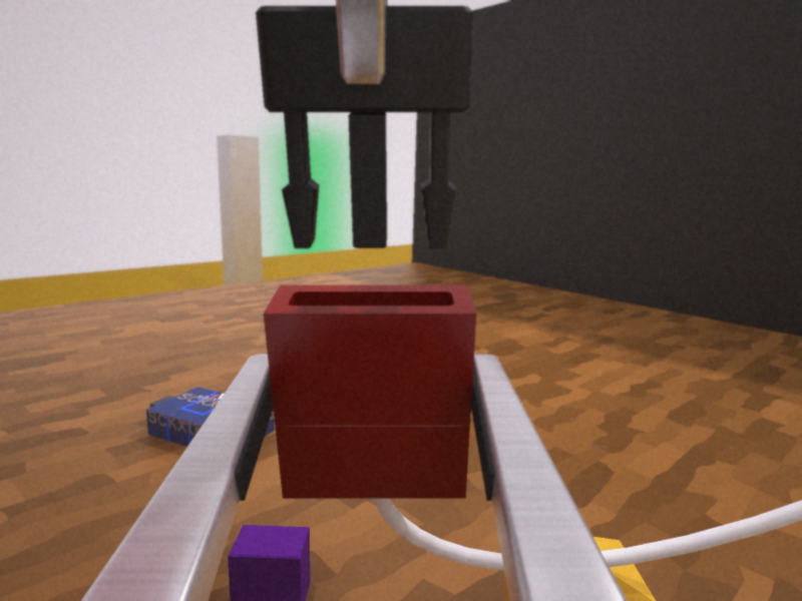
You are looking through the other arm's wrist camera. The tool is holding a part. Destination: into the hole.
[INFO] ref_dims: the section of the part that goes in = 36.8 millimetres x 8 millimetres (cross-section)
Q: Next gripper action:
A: It's lined up and straight, so slide it straight in.
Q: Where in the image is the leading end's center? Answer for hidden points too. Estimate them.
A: [370, 243]
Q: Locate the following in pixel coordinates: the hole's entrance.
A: [371, 298]
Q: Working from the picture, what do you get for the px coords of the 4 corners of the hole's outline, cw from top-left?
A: [294, 291], [451, 291], [455, 305], [286, 305]
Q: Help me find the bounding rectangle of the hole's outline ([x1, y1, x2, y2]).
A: [286, 291, 455, 305]
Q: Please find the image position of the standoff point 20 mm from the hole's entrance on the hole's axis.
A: [370, 213]
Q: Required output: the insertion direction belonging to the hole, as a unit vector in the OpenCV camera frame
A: [0.00, 0.93, 0.38]
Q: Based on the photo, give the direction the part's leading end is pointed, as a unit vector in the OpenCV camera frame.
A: [0.00, 0.93, 0.38]
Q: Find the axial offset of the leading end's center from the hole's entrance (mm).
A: 13.2 mm
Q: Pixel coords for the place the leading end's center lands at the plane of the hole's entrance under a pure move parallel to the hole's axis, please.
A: [371, 298]
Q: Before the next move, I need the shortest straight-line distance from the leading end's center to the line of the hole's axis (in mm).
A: 0.0 mm
